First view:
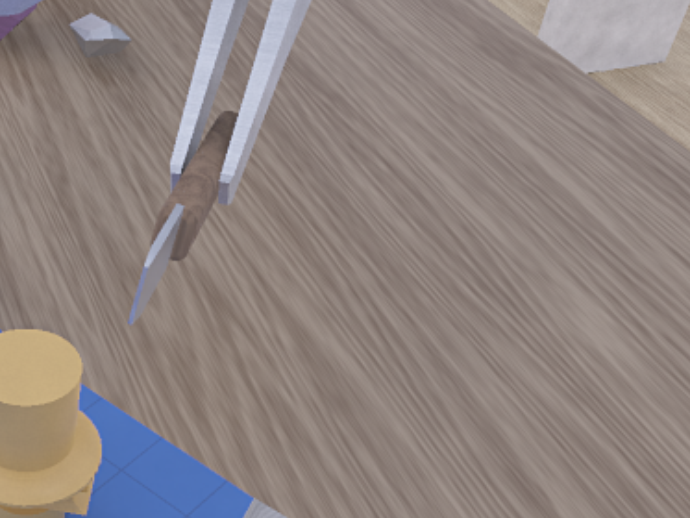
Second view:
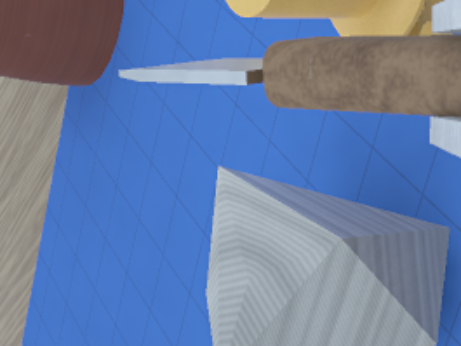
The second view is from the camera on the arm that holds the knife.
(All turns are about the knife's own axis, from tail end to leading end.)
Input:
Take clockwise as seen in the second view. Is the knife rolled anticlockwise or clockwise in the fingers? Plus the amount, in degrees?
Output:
anticlockwise, 7°
